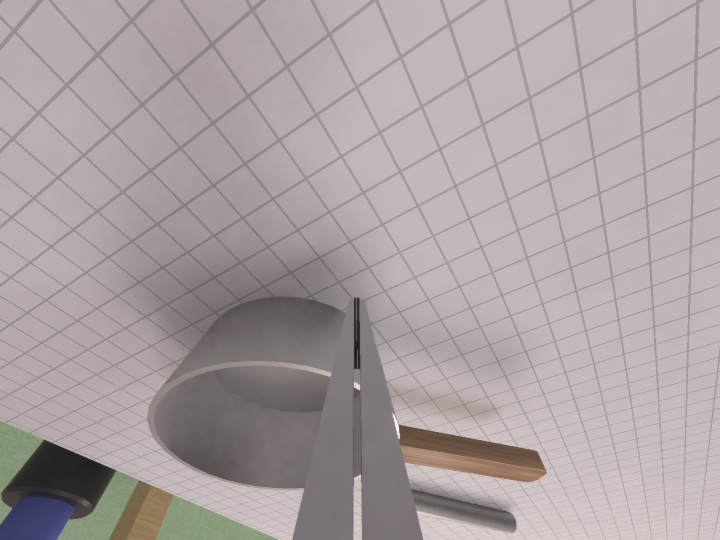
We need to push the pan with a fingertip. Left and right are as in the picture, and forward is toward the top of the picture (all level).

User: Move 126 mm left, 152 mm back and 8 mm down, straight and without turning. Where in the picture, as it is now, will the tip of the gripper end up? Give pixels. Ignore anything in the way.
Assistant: (191, 453)

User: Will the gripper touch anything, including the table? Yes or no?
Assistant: Yes

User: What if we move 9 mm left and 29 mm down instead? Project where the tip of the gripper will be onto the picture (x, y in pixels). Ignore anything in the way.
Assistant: (340, 271)

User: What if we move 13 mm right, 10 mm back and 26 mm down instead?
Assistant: (380, 290)

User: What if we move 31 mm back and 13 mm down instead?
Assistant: (357, 334)

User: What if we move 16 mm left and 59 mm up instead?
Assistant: (302, 441)

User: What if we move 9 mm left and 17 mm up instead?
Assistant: (334, 335)

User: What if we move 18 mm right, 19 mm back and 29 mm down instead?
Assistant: (387, 298)

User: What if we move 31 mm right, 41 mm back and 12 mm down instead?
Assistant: (412, 347)
